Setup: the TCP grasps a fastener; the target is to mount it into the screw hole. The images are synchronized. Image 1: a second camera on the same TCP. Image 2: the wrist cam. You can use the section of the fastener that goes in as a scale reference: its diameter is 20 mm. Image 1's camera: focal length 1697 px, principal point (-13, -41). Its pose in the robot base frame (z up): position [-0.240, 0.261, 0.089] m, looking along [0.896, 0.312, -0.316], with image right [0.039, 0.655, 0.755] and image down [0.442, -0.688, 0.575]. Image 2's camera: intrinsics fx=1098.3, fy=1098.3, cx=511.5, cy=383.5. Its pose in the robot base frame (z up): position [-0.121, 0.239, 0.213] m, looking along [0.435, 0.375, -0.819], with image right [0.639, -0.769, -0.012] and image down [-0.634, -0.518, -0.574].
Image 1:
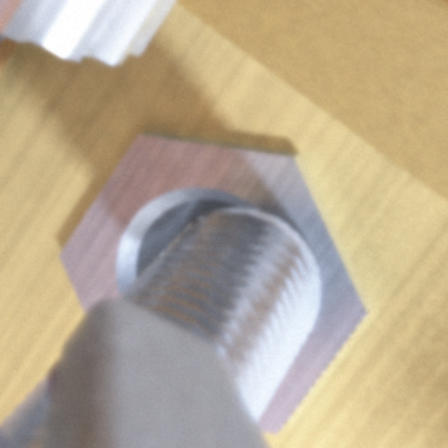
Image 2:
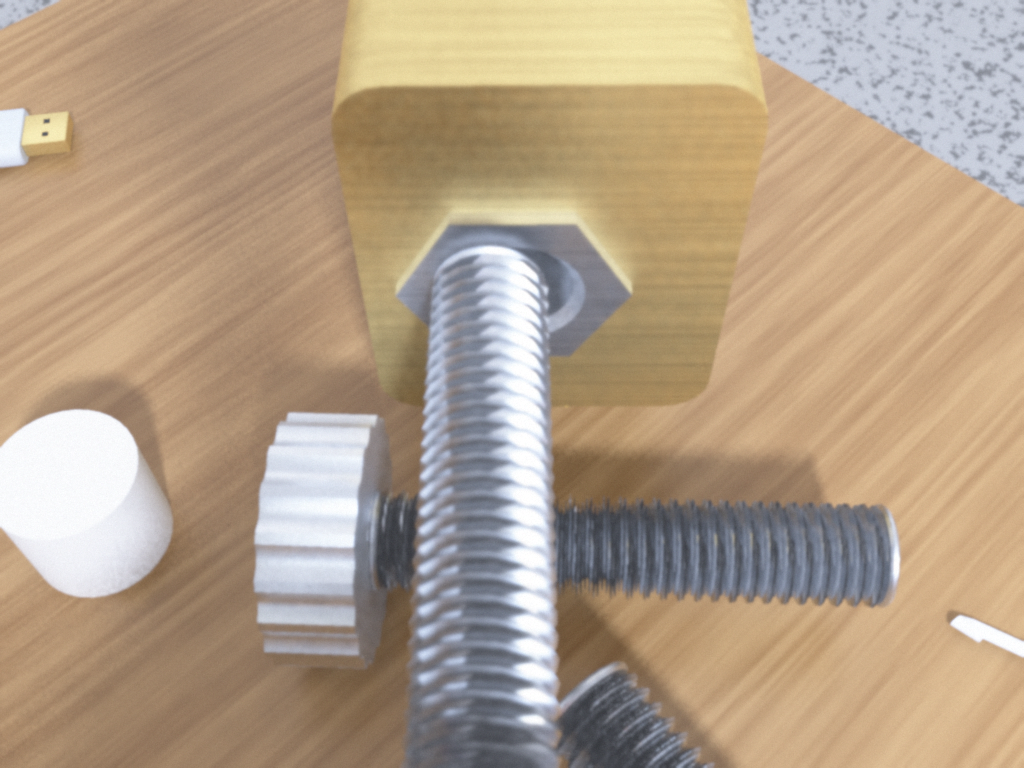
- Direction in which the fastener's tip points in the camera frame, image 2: [0.00, -0.77, 0.64]
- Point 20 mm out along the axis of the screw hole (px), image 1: (149, 328)
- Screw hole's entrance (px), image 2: (513, 295)

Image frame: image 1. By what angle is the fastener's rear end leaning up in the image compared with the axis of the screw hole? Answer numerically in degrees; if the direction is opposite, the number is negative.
-3
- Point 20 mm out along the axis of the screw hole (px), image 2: (513, 389)
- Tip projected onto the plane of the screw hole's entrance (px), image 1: (247, 278)
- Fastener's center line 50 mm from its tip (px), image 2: (485, 536)

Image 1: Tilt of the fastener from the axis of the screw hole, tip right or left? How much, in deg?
Left, 4°

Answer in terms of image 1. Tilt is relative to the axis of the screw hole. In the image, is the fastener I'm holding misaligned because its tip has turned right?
No
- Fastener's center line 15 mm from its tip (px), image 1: (214, 321)

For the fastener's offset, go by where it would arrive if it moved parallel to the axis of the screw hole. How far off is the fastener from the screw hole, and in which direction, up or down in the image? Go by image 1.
1.4 mm up
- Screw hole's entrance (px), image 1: (206, 283)
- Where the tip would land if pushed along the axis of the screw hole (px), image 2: (489, 281)
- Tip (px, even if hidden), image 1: (245, 280)
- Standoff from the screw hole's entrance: 0.9 mm
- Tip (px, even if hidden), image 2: (489, 285)

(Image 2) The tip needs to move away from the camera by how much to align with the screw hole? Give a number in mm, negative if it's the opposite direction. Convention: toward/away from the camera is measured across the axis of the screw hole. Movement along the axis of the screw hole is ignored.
3.7

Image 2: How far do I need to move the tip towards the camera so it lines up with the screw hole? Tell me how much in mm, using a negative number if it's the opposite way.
-3.7
